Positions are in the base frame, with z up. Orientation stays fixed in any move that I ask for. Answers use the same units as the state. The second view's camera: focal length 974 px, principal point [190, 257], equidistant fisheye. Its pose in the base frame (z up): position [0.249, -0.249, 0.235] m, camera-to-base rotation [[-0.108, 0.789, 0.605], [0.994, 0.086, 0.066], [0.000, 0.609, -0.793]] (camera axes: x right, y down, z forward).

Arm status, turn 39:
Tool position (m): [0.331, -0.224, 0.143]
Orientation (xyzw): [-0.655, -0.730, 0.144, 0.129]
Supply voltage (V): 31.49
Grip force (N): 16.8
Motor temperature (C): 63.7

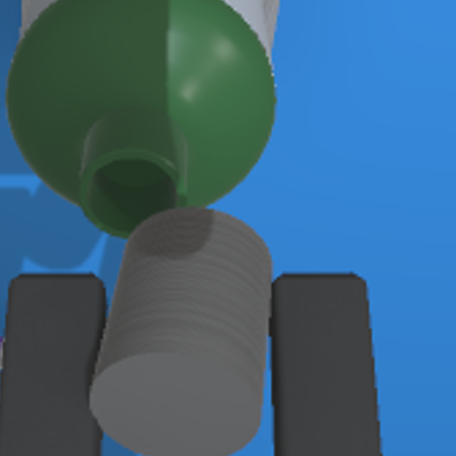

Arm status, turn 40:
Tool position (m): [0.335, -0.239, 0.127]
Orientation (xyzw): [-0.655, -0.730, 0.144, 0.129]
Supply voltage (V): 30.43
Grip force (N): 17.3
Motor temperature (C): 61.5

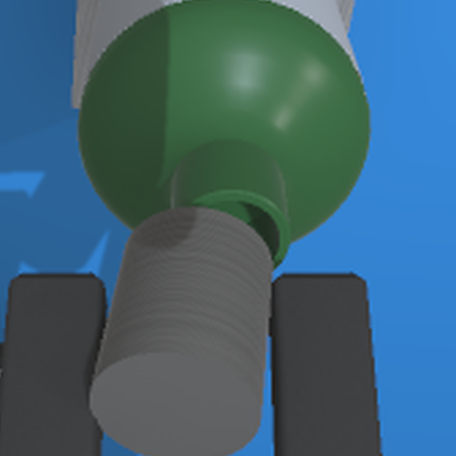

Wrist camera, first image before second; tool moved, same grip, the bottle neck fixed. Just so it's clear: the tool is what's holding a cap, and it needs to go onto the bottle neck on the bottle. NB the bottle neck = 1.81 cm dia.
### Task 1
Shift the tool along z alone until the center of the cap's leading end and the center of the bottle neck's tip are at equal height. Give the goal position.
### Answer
[0.335, -0.239, 0.121]
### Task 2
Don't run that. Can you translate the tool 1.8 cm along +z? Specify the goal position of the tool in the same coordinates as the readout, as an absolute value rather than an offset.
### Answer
[0.335, -0.239, 0.145]
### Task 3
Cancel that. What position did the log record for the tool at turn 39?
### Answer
[0.331, -0.224, 0.143]
